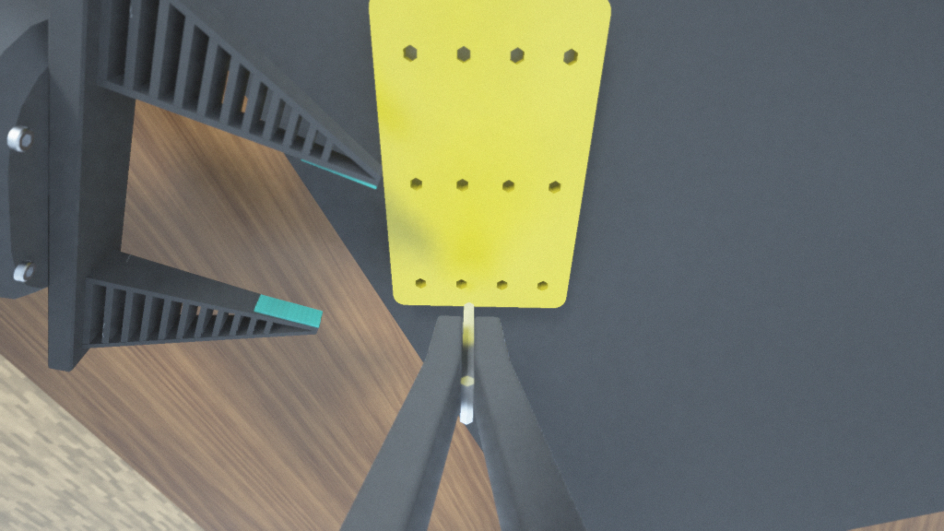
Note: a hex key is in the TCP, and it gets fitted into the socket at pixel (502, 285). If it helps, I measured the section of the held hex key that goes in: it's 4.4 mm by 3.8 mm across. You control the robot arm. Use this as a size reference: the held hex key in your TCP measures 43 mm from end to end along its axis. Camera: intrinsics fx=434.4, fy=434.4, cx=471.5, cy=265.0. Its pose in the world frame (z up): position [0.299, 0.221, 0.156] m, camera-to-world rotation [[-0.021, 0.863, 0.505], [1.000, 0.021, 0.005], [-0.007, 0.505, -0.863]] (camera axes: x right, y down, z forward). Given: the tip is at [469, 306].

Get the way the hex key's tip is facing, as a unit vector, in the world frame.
[0.00, 0.00, -1.00]
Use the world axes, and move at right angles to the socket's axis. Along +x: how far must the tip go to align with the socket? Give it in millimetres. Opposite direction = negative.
-5.8
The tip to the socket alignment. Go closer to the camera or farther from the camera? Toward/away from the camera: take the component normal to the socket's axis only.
Closer
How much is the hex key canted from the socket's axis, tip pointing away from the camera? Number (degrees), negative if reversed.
0
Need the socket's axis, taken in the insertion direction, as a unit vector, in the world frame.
[0.00, 0.00, -1.00]
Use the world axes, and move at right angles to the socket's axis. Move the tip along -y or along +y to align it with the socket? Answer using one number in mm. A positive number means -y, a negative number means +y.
-12.7
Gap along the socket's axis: 6.7 mm
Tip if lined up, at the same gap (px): [502, 294]
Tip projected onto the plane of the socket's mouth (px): [469, 296]
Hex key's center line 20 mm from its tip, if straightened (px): [468, 340]
